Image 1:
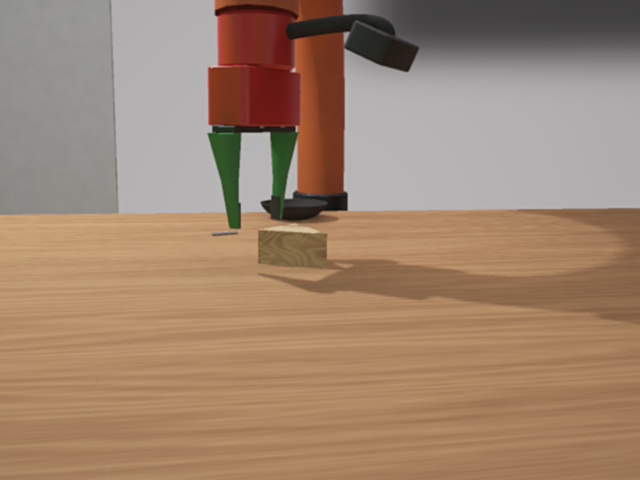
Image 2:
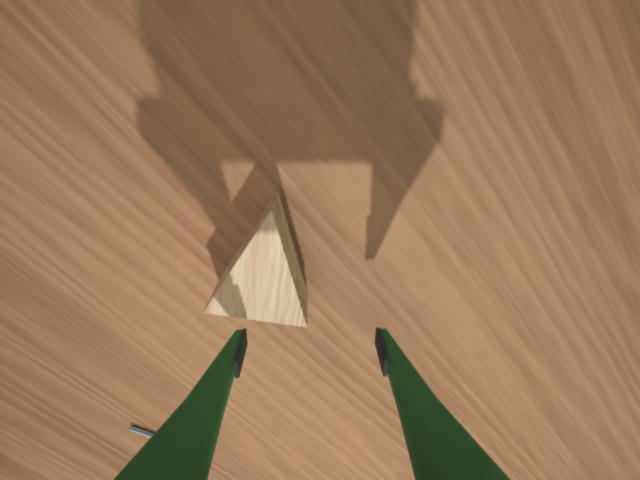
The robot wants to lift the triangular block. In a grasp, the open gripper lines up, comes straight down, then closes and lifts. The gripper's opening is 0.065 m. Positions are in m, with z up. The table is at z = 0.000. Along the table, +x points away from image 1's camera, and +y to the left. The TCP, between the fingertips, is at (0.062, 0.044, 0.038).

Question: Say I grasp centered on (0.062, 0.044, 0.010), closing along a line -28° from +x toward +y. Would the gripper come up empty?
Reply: Yes.
